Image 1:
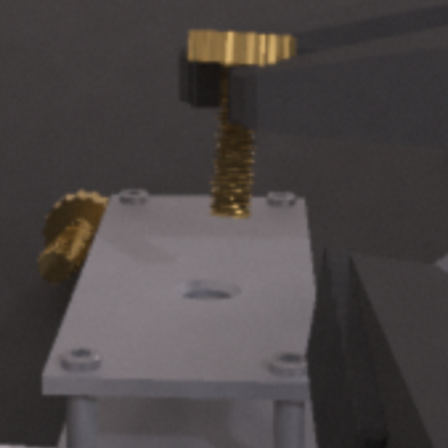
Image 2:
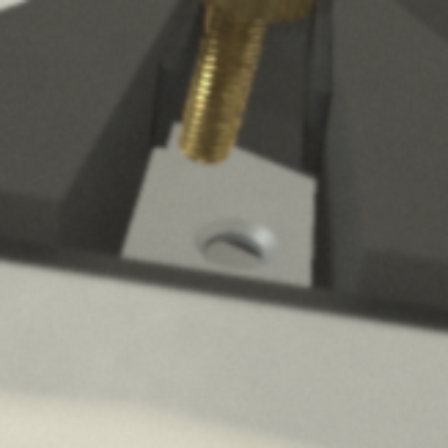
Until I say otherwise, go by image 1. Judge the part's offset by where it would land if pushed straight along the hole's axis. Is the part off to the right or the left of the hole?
It's off to the right.

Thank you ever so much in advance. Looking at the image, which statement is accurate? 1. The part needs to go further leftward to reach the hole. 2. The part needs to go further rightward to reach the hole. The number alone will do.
1

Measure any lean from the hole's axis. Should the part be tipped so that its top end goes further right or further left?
left

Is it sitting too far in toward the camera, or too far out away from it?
Too far in toward the camera

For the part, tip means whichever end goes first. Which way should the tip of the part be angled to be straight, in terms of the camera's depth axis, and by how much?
Away from the camera, 9°

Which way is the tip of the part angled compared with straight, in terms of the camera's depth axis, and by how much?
Toward the camera, 9°

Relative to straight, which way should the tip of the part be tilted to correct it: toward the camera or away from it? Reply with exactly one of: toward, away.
away
